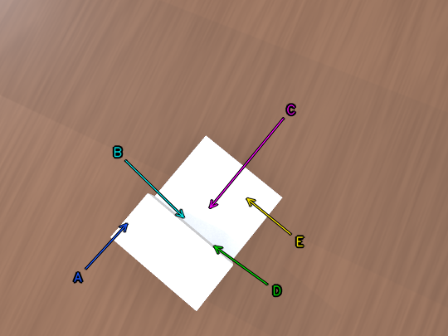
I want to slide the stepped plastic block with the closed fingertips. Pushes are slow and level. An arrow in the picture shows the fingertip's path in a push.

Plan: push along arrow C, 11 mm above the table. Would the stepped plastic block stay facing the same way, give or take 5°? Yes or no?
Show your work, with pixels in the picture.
The push goes from (283, 118) to (210, 207).
In the picture, it goes mostly down.
The center of mass is at (192, 228).
The push's line passes through the center of mass.
Pushing down, through the center of mass, slides it with almost no turn.
Answer: Yes
